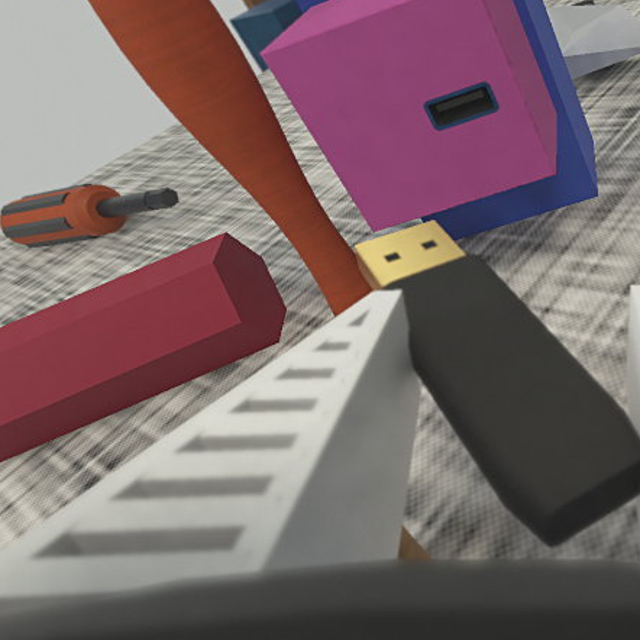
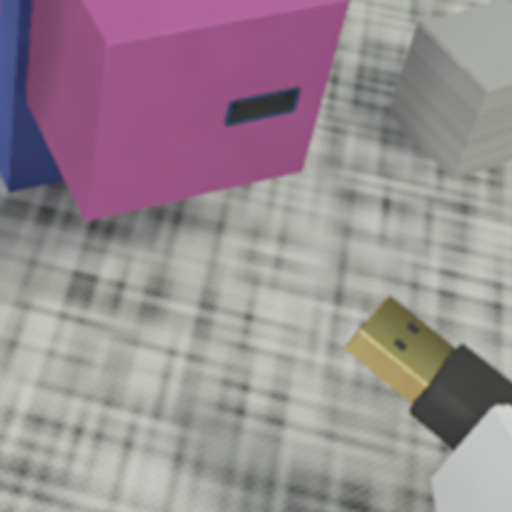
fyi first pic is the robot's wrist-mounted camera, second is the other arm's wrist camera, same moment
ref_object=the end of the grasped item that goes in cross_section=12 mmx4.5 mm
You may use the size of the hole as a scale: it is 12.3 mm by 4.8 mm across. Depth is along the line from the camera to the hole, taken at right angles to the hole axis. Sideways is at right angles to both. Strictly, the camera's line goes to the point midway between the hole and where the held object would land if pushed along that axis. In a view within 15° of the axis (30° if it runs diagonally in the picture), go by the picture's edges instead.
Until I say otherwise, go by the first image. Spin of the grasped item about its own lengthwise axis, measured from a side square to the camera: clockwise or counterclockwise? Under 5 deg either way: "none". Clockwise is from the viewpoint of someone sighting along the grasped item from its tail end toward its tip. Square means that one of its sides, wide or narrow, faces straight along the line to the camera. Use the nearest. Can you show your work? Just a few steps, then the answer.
Across its tip, its midline runs from (356, 257) to (436, 231)
Square to the camera, that would run from (362, 269) to (431, 219)
So it's rolled about 22° clockwise
So: clockwise
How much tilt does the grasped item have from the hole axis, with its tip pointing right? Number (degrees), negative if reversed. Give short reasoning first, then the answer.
Tip at (397, 244)
50 mm back along its center line: (596, 495)
If it were straight, that would be at (280, 575)
The difference has a component of 279.5 px right
At about 11.06 px/mm, that's 279.5 / 11.06 = 25.3 mm
Its tail end leans asin(25.3 / 50) = 30° that way, so its tip points left
So: -30
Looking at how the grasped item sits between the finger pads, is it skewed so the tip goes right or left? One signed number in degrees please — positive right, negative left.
-32
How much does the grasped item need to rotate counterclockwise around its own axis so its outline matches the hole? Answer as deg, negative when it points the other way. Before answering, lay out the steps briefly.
Across its tip, its midline runs from (356, 257) to (436, 231)
Matched to the hole, that would run from (361, 268) to (432, 221)
So it's rolled about 19° clockwise
So: 19
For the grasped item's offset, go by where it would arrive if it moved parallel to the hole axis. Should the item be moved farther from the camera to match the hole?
No
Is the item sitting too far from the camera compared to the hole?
Yes
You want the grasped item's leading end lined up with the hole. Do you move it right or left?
right
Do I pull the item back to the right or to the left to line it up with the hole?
right
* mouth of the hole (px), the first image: (461, 106)
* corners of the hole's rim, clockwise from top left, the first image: (427, 105), (485, 85), (495, 107), (438, 127)
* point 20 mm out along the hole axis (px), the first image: (447, 152)
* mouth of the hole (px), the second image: (262, 106)
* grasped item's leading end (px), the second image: (366, 320)
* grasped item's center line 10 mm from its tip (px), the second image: (423, 366)
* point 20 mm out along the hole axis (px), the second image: (318, 190)
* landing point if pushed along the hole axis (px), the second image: (235, 117)
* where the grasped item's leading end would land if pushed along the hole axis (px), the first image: (441, 120)
